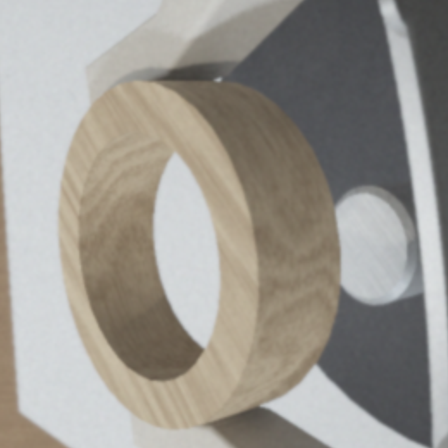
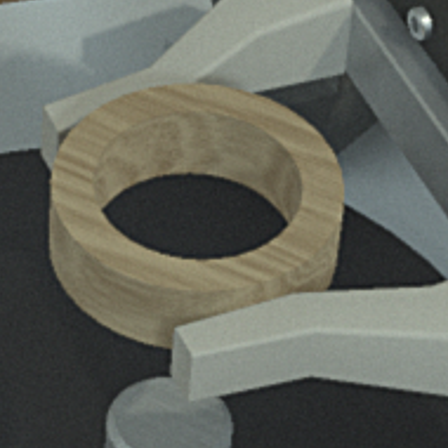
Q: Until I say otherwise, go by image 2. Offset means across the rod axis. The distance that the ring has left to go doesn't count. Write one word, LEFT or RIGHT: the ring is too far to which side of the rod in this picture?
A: RIGHT
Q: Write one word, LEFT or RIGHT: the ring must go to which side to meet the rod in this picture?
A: LEFT
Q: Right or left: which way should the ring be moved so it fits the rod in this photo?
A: left
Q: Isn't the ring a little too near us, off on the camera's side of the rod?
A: No
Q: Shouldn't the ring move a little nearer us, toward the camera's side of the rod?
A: Yes
